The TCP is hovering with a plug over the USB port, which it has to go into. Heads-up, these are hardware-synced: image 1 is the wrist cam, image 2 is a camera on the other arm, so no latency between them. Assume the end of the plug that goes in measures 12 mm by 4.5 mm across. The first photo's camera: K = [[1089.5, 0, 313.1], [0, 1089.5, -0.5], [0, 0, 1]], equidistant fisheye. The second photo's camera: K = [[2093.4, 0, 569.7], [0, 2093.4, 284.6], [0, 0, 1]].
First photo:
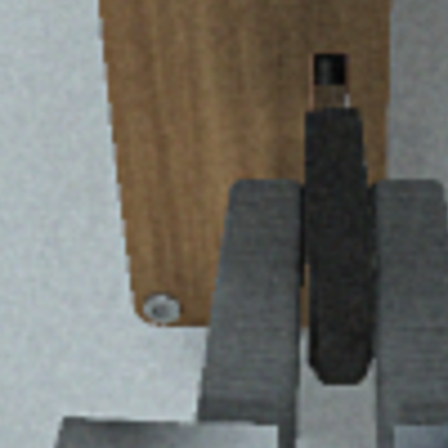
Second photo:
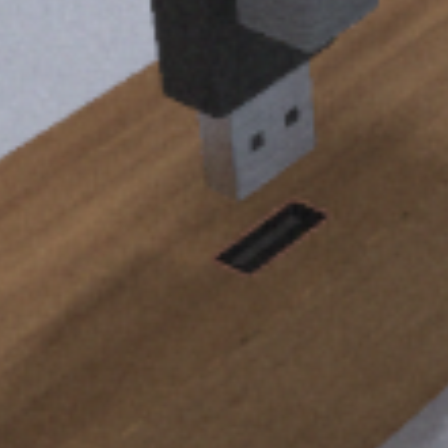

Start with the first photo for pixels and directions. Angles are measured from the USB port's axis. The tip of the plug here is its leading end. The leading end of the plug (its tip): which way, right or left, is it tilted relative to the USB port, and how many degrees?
Left, 2°

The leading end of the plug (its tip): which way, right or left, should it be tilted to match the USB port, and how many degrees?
Right, 2°

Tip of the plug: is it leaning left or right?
Left.
